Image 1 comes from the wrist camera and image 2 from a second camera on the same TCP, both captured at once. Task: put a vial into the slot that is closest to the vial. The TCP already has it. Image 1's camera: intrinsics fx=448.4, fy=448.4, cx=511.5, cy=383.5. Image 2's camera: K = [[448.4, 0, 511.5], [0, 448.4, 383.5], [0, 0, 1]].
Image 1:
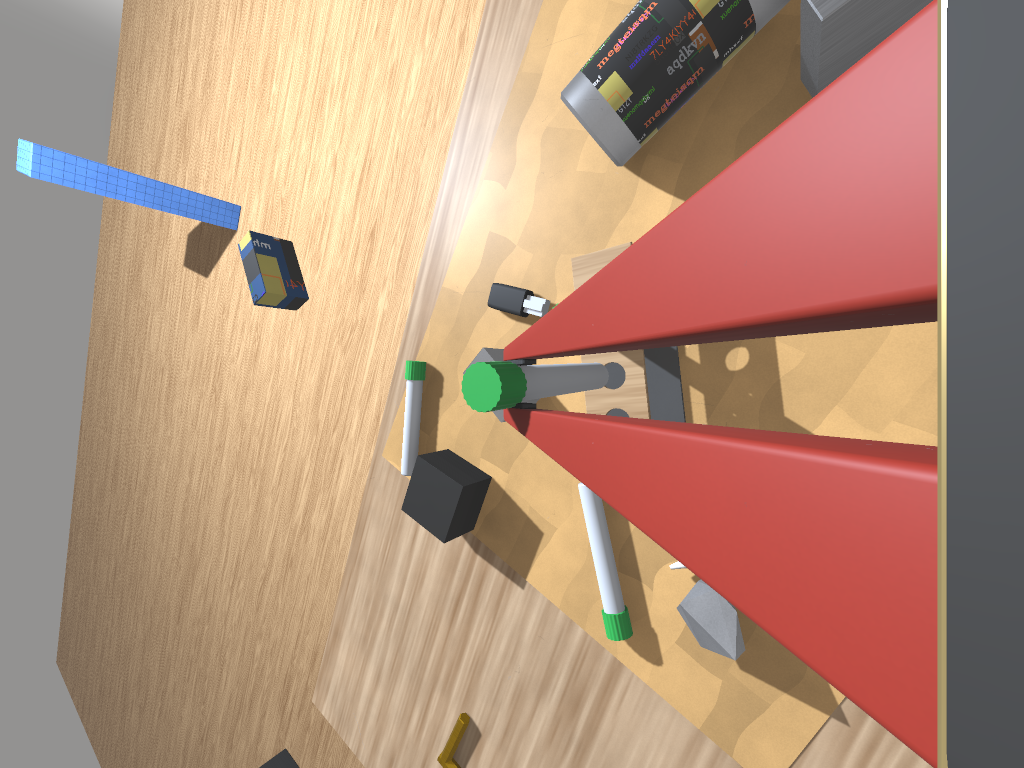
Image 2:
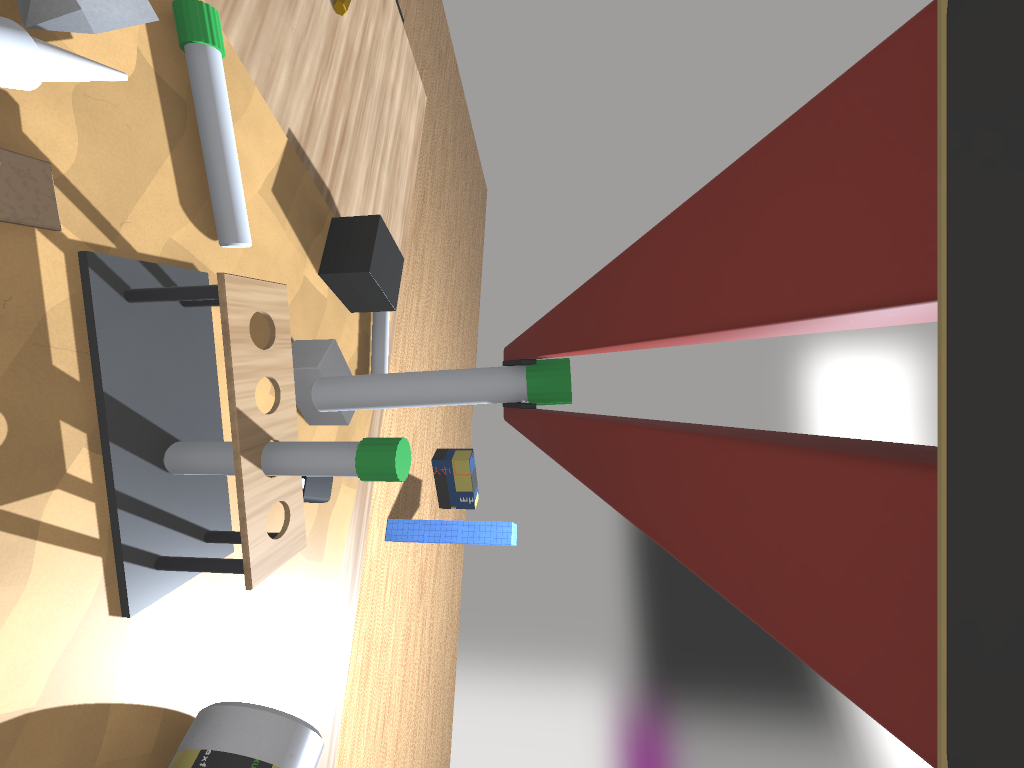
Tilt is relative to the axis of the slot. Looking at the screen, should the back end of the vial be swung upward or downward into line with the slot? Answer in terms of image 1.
upward
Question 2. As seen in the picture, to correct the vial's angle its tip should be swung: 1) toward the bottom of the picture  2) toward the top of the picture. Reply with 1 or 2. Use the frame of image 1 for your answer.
1
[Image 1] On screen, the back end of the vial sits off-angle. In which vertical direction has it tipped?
Down
